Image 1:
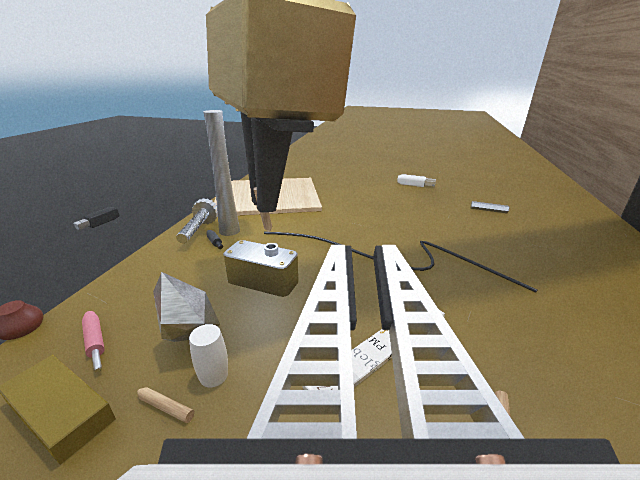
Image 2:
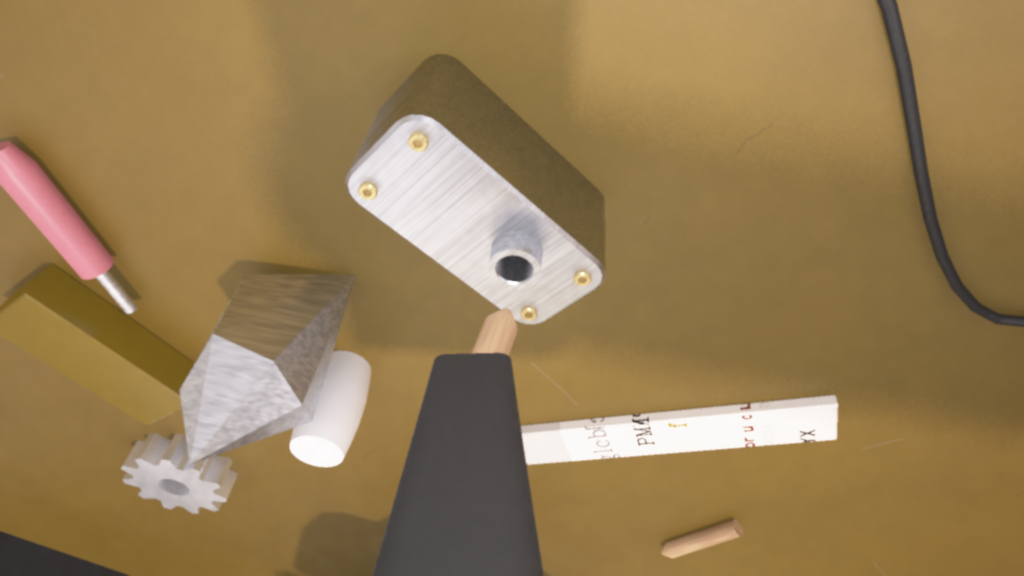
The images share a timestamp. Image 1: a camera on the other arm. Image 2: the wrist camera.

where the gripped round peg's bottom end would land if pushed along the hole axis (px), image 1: (270, 246)
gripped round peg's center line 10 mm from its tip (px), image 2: (492, 347)
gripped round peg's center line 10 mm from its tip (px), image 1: (266, 220)
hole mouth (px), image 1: (271, 246)
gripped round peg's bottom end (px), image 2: (506, 311)
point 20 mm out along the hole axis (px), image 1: (269, 224)
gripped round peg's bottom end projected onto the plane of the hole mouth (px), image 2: (513, 267)
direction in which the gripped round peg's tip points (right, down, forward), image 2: [0.26, -0.66, 0.71]
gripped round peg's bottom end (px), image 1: (269, 231)
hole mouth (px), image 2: (514, 270)
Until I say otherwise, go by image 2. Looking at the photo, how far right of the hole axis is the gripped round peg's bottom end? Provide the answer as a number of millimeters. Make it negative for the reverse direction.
-0.4
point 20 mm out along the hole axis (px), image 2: (504, 338)
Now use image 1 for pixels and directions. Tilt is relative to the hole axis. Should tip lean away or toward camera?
toward
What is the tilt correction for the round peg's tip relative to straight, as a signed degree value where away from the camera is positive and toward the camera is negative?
-1.9°
